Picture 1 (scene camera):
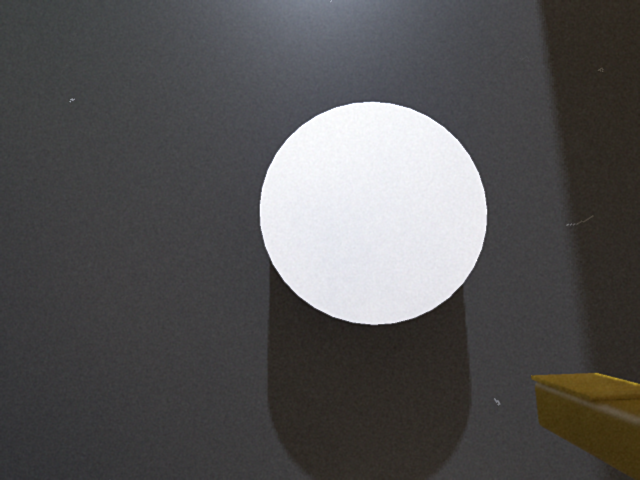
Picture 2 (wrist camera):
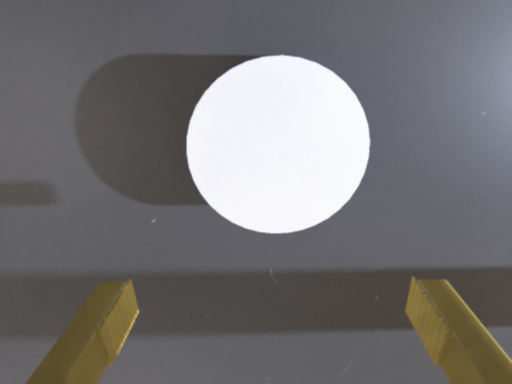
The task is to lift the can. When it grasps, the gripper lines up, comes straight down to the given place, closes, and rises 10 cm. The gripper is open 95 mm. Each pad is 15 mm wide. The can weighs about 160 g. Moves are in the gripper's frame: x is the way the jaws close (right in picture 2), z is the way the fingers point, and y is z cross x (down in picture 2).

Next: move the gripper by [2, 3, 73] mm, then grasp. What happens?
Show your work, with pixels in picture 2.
Open fingertips: [189, 210] and [357, 207]
Their height above the table: 18 mm
Way in: clear.
The fingers overlap it by 17 mm from their tips.
They meet a corner or a slope.
That's too steep for friction to hold.
Answer: It slips out as the fingers close.

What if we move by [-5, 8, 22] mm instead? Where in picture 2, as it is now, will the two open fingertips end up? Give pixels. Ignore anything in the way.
[147, 275] and [371, 274]
